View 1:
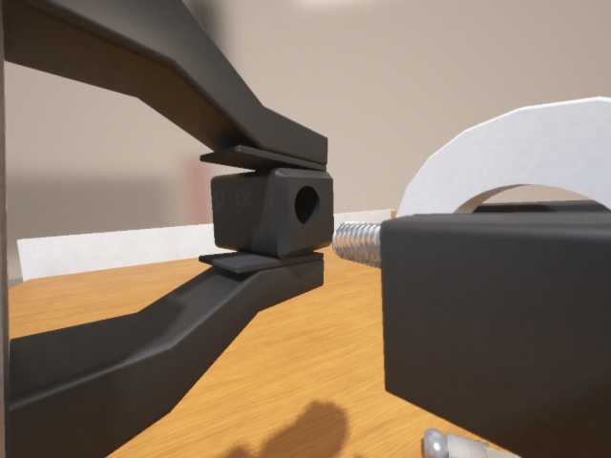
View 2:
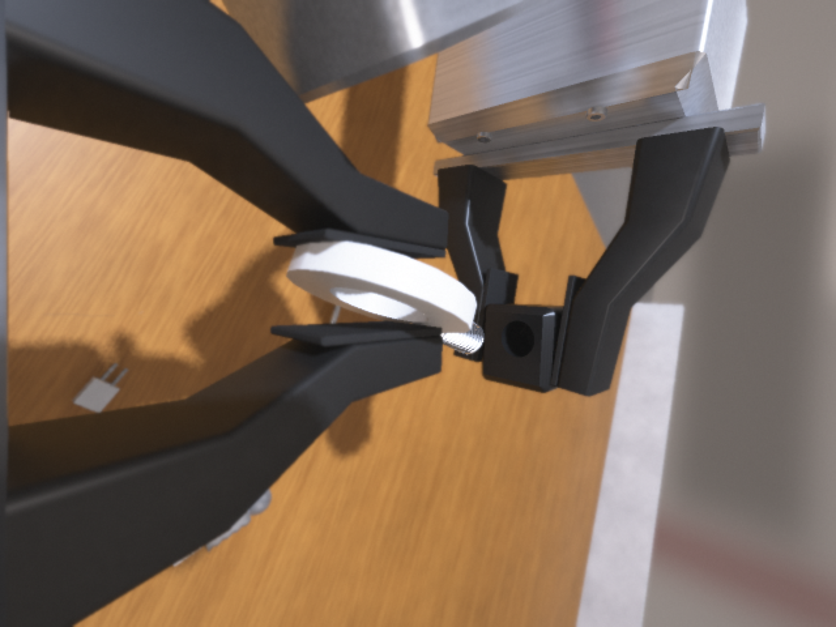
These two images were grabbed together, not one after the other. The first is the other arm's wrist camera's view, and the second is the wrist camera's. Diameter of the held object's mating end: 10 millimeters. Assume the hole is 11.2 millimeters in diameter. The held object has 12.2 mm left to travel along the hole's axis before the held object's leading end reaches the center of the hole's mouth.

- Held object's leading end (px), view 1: (346, 240)
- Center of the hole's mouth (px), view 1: (307, 205)
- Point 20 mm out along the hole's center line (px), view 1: (374, 206)
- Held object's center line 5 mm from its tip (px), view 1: (359, 242)
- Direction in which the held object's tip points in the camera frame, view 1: [-0.52, -0.05, 0.85]
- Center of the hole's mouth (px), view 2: (517, 338)
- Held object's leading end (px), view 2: (470, 338)
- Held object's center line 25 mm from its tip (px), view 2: (418, 311)
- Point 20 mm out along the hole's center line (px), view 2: (479, 343)
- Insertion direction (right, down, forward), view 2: [0.69, 0.00, 0.72]
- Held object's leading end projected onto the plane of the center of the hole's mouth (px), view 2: (492, 336)
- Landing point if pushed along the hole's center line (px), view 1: (309, 236)
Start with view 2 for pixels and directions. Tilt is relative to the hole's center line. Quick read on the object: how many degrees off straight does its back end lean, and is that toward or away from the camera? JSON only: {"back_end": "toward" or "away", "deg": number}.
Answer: {"back_end": "toward", "deg": 6}
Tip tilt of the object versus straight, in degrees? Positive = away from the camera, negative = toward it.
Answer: +6°
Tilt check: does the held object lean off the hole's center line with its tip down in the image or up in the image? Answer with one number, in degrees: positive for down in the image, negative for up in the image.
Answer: 19
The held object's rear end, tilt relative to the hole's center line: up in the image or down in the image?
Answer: Up
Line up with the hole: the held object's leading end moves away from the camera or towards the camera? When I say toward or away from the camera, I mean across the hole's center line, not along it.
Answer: Towards
